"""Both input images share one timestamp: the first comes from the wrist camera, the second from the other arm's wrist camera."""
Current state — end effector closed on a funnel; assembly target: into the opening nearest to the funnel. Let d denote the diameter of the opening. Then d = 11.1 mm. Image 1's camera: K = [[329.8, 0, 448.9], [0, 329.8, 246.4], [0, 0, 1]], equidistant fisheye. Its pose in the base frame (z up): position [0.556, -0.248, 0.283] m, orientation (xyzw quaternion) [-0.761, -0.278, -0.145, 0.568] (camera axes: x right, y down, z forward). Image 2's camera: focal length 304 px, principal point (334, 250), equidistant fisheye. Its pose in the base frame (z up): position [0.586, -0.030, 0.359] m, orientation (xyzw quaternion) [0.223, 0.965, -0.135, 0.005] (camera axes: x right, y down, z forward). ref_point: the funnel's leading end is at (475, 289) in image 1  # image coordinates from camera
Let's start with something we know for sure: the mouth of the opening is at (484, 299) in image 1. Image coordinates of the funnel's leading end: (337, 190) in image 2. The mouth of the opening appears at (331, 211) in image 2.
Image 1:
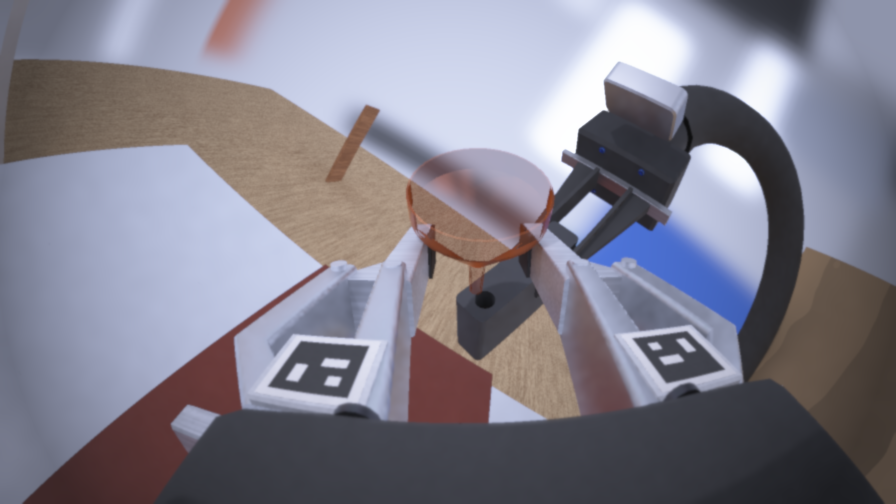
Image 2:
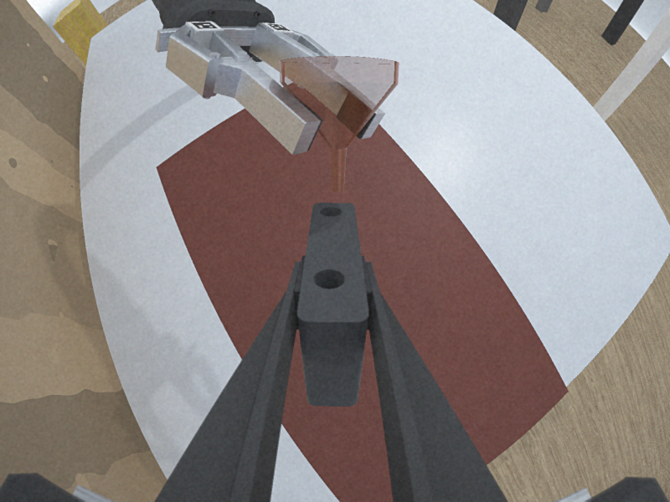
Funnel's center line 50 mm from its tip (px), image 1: (479, 215)
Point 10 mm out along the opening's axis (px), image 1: (486, 288)
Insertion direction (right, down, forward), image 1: [0.03, 0.66, 0.75]
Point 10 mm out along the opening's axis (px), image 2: (331, 193)
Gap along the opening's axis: 10.0 mm
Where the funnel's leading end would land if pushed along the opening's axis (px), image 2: (337, 208)
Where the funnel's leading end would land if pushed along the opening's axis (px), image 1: (475, 300)

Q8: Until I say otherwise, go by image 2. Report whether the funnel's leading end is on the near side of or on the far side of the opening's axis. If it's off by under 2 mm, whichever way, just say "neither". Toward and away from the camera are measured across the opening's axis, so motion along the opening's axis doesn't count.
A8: Far side

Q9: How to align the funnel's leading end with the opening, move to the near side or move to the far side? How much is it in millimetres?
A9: Near side, 3.9 mm

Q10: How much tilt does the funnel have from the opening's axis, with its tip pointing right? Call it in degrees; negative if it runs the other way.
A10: 0

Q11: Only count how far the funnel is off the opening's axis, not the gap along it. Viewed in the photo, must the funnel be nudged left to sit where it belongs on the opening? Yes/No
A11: Yes

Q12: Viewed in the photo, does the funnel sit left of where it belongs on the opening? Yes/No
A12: No

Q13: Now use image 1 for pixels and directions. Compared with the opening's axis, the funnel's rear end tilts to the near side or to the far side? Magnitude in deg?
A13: 0 deg
